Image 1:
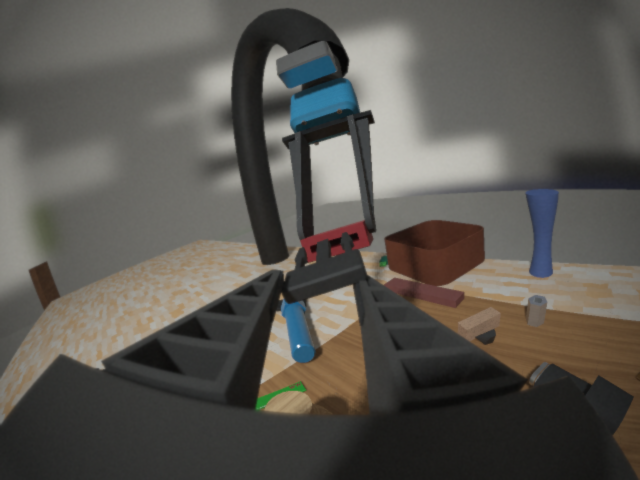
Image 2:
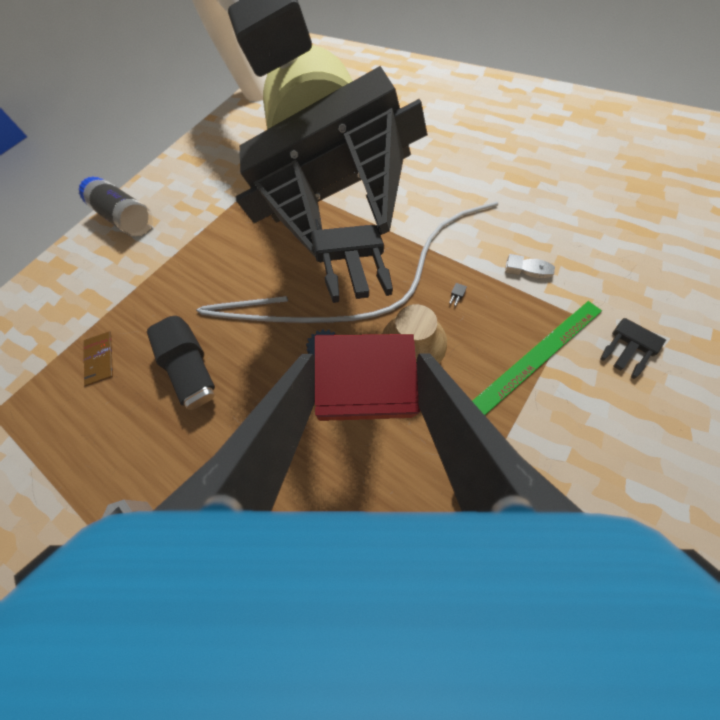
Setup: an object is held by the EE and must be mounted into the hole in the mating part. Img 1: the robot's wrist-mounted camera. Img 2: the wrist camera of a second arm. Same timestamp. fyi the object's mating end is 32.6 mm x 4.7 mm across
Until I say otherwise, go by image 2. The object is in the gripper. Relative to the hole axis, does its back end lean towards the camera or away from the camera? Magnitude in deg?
Away, 16 deg
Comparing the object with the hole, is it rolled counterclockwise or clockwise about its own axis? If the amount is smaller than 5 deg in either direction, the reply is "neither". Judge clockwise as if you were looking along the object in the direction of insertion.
neither
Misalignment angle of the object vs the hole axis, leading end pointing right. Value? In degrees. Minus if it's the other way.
10
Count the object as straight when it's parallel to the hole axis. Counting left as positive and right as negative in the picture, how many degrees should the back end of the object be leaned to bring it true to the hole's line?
-10°
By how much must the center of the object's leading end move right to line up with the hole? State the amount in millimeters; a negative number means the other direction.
-0.6
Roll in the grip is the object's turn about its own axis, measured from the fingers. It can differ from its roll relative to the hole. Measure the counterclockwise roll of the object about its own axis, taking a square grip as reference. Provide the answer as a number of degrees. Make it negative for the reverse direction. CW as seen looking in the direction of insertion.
23
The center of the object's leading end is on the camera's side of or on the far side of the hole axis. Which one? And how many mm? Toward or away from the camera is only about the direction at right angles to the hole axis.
Camera's side, 3.0 mm
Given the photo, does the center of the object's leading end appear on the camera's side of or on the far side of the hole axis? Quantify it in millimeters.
Camera's side, 3.0 mm
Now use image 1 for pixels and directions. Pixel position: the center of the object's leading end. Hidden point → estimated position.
(324, 243)
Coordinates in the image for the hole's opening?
(334, 243)
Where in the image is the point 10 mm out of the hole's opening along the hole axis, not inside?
(330, 245)
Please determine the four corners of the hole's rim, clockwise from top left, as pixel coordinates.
(309, 246), (357, 232), (359, 240), (311, 253)
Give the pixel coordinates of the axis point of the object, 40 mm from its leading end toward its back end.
(323, 277)
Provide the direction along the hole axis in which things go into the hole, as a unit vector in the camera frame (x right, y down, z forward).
[0.26, -0.13, 0.96]
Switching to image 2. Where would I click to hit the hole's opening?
(363, 340)
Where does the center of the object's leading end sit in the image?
(362, 295)
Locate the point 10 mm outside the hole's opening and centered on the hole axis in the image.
(362, 320)
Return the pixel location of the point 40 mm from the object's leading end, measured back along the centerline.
(347, 241)
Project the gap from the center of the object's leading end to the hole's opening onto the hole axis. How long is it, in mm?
21.5 mm
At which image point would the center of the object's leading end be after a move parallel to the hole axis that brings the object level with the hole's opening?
(364, 338)
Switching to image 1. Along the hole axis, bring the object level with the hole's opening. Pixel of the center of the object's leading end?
(332, 239)
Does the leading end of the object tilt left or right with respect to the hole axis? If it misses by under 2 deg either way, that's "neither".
Left
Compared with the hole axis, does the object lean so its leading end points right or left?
Left
